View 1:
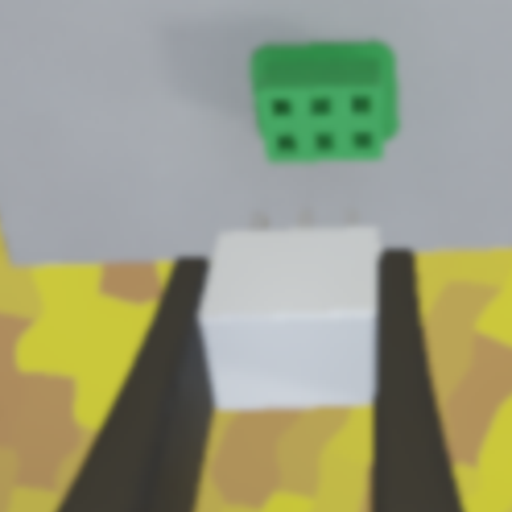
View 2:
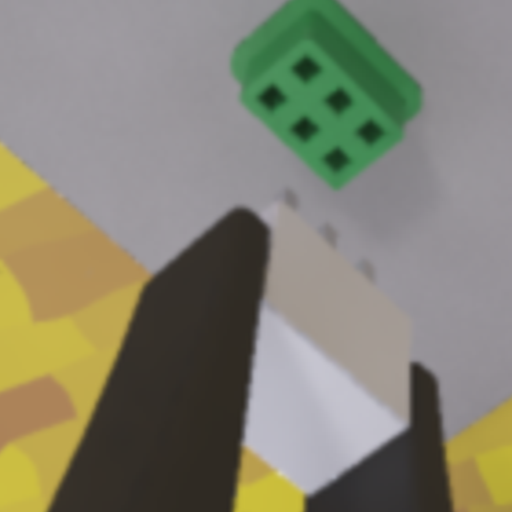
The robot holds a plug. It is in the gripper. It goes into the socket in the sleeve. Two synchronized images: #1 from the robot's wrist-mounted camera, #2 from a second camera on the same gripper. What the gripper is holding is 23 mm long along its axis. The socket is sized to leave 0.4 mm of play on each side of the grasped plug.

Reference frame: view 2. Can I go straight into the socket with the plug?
Yes. It's lined up and straight, so slide it straight in.

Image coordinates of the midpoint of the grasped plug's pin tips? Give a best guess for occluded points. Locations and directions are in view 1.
[308, 234]

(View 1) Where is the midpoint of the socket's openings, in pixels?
[322, 125]

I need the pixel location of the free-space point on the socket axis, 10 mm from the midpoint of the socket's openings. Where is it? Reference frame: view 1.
[318, 162]

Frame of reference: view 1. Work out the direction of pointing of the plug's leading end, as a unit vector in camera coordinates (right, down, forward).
[-0.04, -0.59, 0.80]

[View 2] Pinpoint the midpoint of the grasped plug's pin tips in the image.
[305, 248]

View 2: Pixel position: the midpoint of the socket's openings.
[322, 116]

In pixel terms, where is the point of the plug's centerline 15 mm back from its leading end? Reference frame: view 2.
[294, 343]

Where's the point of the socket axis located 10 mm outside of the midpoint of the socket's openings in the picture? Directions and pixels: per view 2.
[316, 160]

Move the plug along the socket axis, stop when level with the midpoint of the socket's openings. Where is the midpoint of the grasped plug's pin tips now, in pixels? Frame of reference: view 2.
[322, 117]

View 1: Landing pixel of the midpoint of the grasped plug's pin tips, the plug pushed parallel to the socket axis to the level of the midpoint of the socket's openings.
[321, 125]
